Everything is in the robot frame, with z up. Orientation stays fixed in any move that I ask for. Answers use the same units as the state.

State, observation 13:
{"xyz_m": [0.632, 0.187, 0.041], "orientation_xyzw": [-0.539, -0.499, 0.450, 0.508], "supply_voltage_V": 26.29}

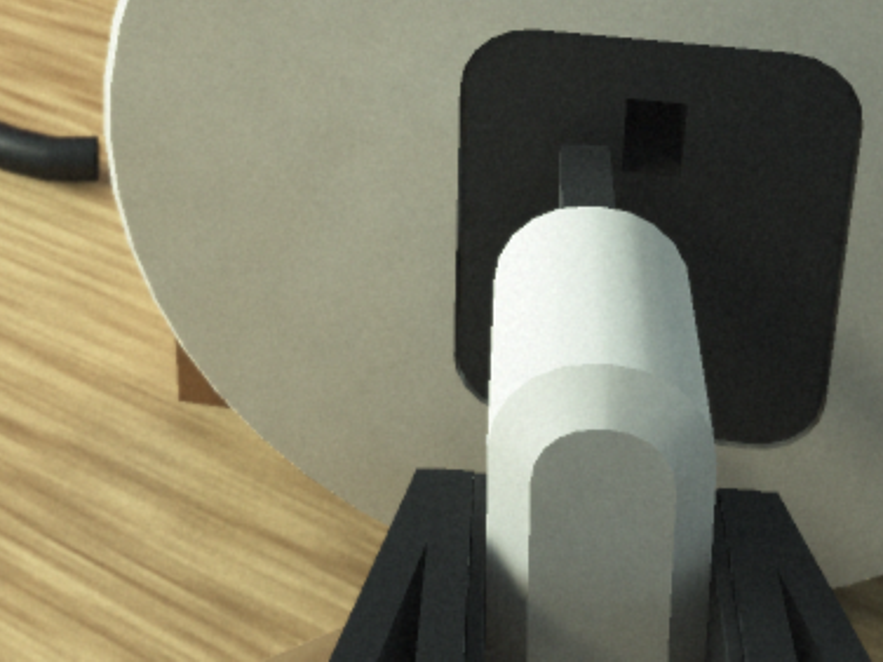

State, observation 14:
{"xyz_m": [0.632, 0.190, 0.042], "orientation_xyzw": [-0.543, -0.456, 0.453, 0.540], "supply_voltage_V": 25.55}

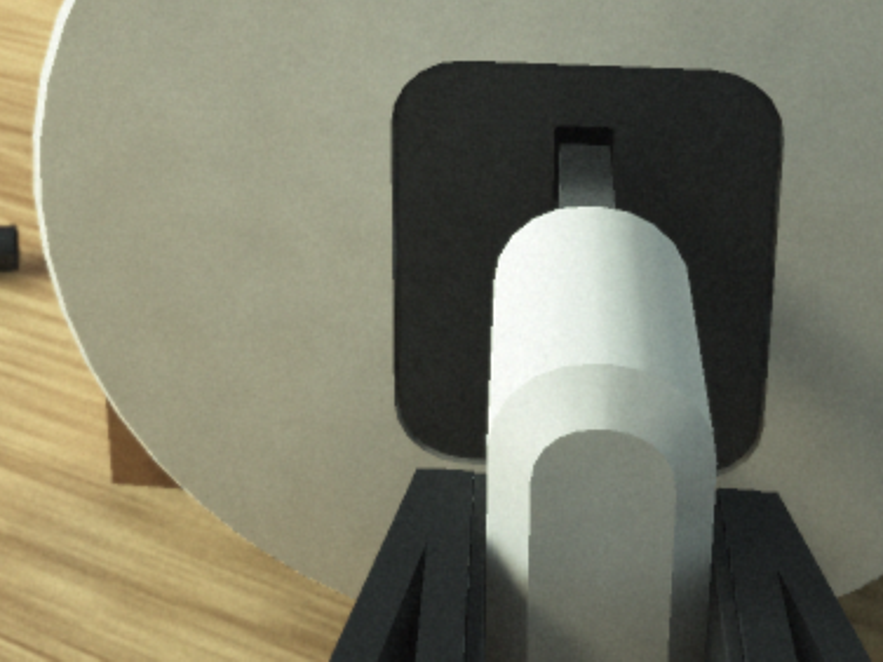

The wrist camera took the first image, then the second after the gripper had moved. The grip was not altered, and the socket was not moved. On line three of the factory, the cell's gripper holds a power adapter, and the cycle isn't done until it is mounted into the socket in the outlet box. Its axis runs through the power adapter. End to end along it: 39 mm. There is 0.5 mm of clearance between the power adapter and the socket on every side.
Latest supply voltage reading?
25.55 V
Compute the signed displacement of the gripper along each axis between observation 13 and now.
[0.000, 0.003, 0.001]
